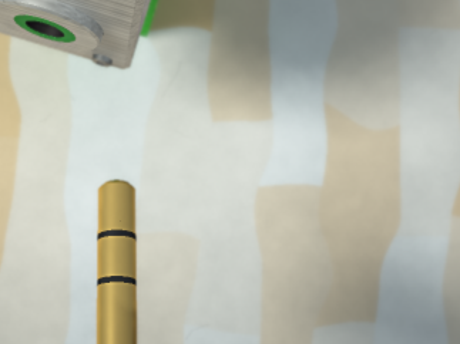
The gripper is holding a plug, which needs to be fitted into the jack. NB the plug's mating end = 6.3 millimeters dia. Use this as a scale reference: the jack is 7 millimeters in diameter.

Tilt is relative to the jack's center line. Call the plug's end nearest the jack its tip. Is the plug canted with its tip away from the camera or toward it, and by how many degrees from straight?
Tip away from the camera, 18°
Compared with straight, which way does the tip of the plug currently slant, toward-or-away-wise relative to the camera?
Away from the camera
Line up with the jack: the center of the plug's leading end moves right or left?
left
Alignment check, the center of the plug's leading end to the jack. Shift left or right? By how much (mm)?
19.1 mm left
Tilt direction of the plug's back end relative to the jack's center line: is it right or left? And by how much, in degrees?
14 degrees right
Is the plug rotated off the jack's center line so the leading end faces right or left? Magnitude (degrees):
14 degrees left
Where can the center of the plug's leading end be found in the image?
(116, 184)
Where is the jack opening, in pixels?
(45, 29)
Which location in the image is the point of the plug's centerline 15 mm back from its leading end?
(116, 271)
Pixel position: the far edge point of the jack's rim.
(44, 34)
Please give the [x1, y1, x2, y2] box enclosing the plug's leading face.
[103, 179, 129, 189]
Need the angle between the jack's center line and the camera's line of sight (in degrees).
74
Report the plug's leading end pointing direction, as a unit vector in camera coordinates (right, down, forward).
[0.00, -0.93, 0.36]
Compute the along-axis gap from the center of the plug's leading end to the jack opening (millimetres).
22.0
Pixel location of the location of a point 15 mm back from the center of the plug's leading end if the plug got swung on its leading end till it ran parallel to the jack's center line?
(90, 271)
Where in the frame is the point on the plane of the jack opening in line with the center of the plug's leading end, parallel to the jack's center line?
(153, 60)
